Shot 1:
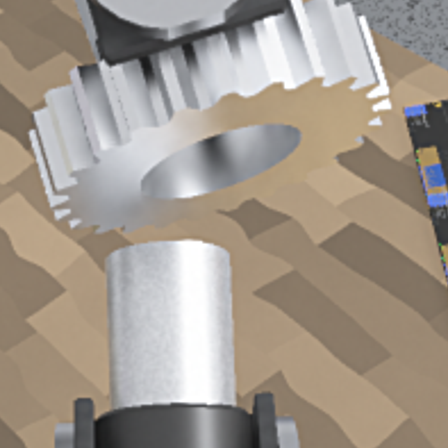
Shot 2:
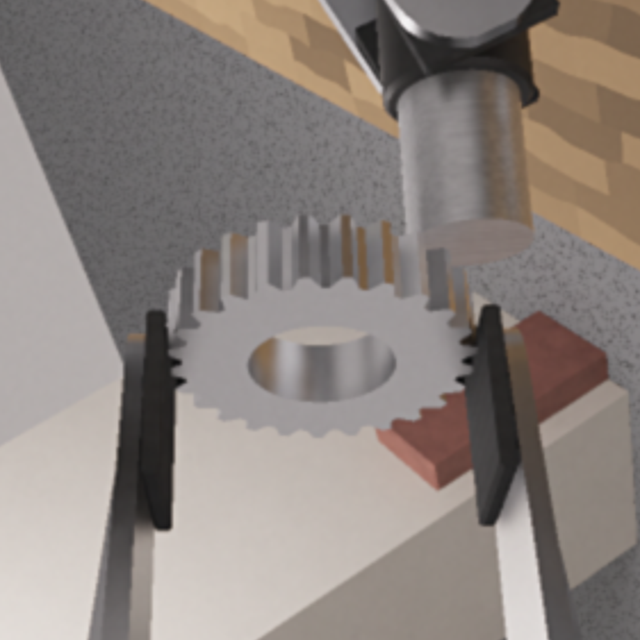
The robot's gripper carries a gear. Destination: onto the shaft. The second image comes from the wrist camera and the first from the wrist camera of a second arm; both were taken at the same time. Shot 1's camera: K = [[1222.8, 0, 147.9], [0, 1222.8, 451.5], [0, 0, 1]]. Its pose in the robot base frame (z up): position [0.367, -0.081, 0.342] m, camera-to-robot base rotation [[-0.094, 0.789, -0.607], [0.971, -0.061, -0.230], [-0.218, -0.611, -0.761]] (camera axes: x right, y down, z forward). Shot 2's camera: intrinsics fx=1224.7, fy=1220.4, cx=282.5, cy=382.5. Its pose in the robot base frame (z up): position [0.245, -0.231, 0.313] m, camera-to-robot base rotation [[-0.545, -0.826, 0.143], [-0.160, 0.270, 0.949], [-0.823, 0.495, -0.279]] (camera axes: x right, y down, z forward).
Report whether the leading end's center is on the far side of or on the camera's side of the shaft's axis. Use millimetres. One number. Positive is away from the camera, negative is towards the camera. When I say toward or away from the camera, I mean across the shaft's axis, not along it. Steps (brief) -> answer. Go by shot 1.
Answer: Shot 1: leading end at [220, 163], shaft at [167, 259]
Shot 2: leading end at [320, 307], shaft at [470, 243]
Let g be the gap along the axis, d the offset away from shot 1's camera, and s the offset to the right in shot 1
s ≈ 5.9 mm
In shot 1 it looks 9.2 mm out along the axis: 0.96 g - 0.28 d + 0.01 s = 9.2
In shot 2 it looks -17.7 mm across the axis (right is positive): 0.99 d - 0.15 s = -17.7
Solving: g = 4.6 mm, d = -17.0 mm
Answer: -17.0
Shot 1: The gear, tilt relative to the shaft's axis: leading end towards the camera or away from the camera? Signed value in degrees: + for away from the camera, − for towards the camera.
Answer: 1
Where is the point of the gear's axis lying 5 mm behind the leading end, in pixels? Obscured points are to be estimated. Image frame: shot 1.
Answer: [206, 116]
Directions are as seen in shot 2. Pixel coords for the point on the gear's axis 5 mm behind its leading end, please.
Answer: [321, 343]
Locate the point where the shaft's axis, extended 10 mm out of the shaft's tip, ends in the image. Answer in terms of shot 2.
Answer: [478, 328]
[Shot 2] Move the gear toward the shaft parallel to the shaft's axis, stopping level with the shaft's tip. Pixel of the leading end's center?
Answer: [318, 269]
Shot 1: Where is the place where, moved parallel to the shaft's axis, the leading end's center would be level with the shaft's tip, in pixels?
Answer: [222, 208]
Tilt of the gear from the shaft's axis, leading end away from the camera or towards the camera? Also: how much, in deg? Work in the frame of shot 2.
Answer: Away, 15 deg
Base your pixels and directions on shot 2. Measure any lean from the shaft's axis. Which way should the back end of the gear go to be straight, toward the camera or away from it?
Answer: Away from the camera, by 15°.
